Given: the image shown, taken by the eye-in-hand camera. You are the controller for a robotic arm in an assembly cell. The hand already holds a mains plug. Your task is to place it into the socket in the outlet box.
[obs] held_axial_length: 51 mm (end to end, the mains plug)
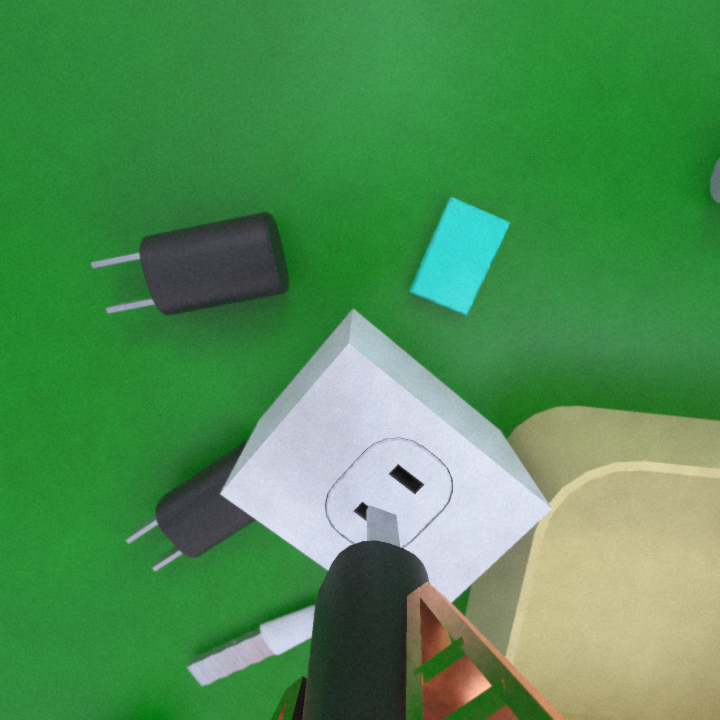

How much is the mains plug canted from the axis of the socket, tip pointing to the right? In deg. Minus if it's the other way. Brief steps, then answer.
Tip at [369, 535]
30 mm back along its center line: [373, 655]
If it were straight, that would be at [372, 651]
The difference has a component of 1.0 px to the right
At about 6.33 px/mm, that's 1.0 / 6.33 = 0.2 mm
Its tail end leans asin(0.2 / 30) = 0° that way
So: 0

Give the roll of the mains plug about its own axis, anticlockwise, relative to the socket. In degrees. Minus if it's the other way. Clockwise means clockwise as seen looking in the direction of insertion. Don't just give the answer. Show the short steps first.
Across its tip, its midline runs from [356, 530] to [383, 539]
Matched to the socket, that would run from [358, 527] to [380, 543]
So it's rolled about 17° anticlockwise
So: +17

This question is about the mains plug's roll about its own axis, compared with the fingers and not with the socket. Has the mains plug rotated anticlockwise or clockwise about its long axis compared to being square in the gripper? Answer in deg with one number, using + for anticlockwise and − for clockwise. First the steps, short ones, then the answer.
Across its tip, its midline runs from [356, 530] to [383, 539]
Square in the fingers, that would run from [359, 526] to [379, 544]
So it's rolled about 23° anticlockwise
So: +23

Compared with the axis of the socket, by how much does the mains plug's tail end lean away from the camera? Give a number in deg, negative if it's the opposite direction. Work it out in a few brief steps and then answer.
If it were straight, the mains plug would be seen about 35° from end-on
It's seen about 37° from end-on
Its tail end leans 37 - 35 = 2° further from the camera, so its tip points nearer to the camera
So: +2

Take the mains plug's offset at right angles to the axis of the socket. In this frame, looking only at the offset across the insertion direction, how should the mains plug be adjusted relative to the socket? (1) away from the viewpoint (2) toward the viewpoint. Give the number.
2

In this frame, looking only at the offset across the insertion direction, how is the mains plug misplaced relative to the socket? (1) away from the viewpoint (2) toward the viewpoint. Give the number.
1

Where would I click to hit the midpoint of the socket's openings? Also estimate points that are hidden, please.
[388, 498]

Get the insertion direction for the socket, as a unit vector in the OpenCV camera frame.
[0.01, -0.27, 0.96]

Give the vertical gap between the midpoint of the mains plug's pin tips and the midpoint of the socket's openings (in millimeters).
9.4

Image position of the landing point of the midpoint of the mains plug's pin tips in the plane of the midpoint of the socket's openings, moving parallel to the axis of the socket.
[369, 510]
